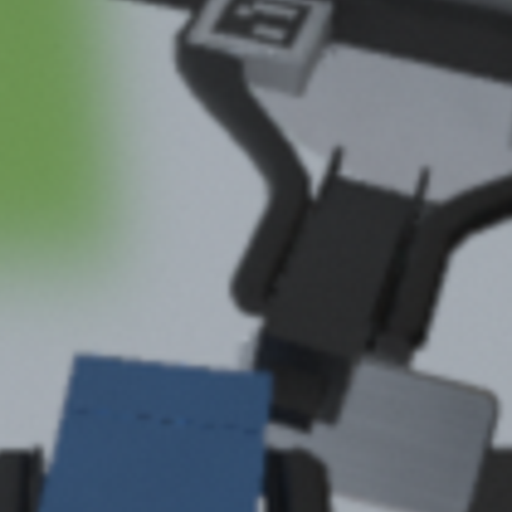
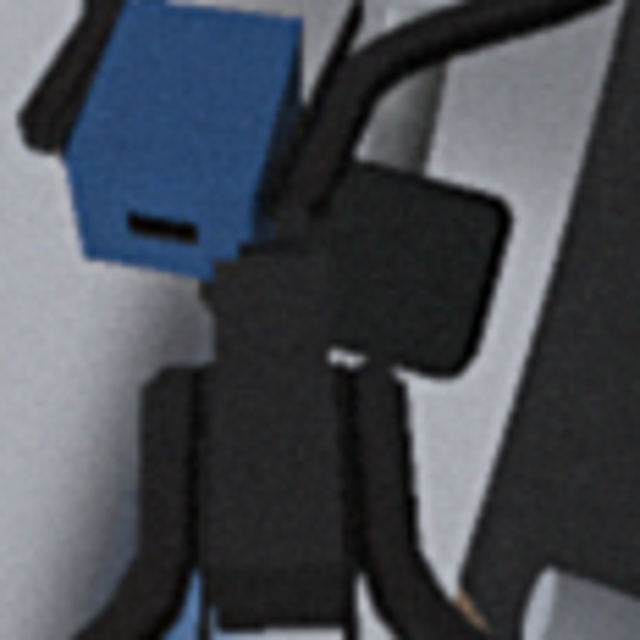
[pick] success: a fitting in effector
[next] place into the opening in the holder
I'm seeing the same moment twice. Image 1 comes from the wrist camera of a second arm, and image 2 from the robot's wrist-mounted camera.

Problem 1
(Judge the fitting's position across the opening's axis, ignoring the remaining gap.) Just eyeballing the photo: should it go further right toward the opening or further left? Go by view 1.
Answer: It should go further left.
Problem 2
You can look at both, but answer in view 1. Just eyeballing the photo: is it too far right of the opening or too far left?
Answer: It's too far right.
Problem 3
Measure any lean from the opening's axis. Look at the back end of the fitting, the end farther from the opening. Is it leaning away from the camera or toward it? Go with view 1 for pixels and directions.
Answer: Away
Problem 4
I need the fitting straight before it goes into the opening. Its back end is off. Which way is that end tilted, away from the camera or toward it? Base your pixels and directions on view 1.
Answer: Away from the camera.
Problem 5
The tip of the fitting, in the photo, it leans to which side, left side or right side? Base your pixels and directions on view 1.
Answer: left
